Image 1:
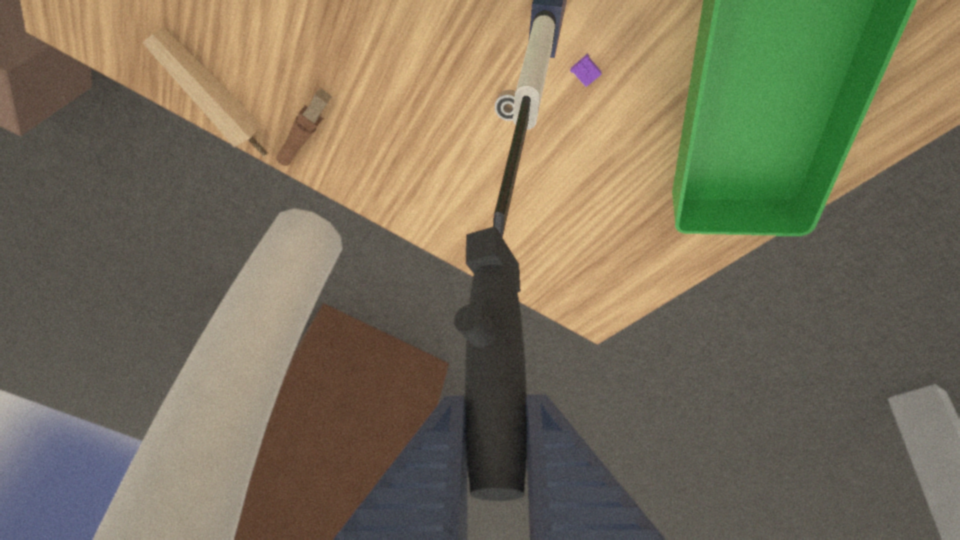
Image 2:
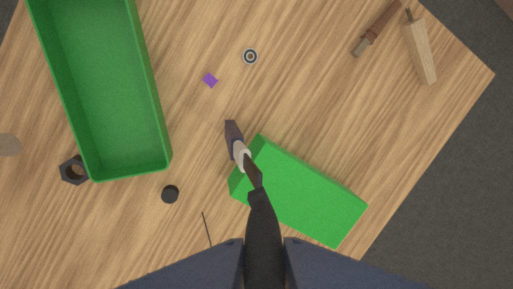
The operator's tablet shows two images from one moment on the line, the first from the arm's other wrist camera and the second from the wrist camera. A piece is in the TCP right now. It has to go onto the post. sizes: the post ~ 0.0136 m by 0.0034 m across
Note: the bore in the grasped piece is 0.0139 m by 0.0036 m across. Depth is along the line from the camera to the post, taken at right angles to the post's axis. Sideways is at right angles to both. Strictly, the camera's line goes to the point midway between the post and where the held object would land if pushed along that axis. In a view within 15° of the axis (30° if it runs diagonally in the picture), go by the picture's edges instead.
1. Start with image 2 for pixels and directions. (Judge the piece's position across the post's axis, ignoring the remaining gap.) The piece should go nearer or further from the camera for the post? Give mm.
Nearer, 5.8 mm.
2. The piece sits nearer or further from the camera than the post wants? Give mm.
Further, 5.8 mm.
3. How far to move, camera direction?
5.8 mm toward the camera.
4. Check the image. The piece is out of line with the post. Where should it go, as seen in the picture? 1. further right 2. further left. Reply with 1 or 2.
1
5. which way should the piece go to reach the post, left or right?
right
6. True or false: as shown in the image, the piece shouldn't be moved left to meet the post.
True
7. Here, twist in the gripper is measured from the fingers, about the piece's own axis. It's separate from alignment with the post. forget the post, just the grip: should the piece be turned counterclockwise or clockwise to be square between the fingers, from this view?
clockwise
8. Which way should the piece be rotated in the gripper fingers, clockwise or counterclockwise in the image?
Clockwise
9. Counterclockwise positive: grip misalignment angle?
+21.6°
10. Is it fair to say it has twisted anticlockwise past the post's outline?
Yes
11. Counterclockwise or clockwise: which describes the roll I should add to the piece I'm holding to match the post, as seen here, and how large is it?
Clockwise, 24.4°.
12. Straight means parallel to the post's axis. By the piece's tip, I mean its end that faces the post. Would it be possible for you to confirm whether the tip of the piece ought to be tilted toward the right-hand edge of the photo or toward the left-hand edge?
It ought to be tilted toward the left-hand edge.
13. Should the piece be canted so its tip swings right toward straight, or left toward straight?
Left
